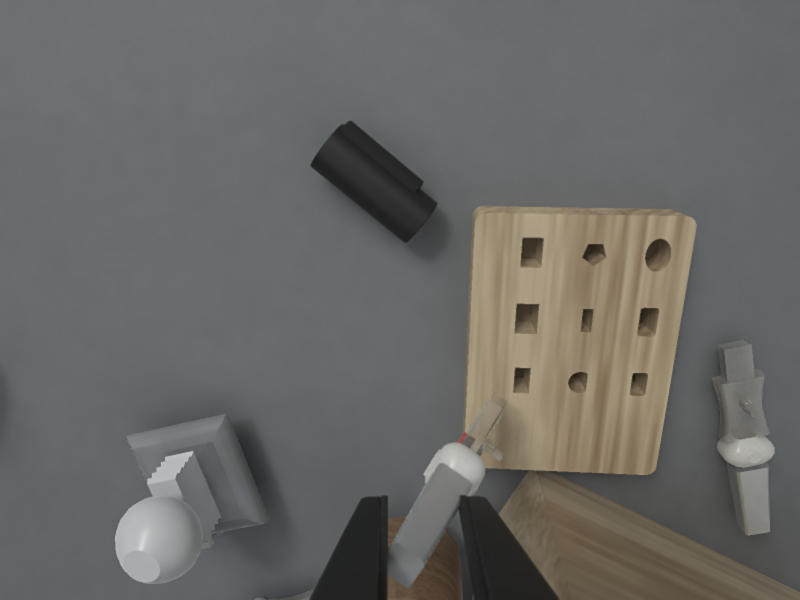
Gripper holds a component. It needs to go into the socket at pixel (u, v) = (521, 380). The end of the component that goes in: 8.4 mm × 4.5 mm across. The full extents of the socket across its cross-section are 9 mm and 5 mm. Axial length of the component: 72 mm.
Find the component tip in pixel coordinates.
(494, 406)

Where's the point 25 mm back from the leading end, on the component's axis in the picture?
(471, 446)

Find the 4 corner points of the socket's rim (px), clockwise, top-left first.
(514, 367), (530, 368), (528, 393), (513, 392)

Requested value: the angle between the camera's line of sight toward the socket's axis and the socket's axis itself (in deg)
27

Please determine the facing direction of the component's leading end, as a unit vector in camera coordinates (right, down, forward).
[0.40, -0.27, 0.88]

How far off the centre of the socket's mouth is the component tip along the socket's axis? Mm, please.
12.4 mm

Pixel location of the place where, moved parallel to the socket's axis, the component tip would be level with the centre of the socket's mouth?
(491, 388)

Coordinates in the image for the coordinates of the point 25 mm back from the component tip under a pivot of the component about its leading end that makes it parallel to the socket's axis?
(503, 452)

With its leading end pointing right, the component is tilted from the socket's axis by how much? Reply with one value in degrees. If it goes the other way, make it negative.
19

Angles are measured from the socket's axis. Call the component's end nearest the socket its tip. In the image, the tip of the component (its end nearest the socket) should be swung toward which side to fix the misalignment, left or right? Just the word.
left

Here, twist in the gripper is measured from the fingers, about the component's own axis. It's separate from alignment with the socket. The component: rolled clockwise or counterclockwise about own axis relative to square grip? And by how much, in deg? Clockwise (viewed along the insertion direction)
26° clockwise

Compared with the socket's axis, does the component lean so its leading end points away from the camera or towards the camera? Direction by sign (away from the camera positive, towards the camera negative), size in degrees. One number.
6

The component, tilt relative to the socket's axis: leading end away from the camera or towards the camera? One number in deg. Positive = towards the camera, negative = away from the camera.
-6

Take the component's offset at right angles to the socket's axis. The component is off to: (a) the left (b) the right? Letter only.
a

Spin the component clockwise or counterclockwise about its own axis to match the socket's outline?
Counterclockwise

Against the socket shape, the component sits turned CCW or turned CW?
CW

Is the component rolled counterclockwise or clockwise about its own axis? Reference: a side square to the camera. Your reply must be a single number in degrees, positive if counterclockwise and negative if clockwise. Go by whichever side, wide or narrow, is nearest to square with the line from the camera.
-2
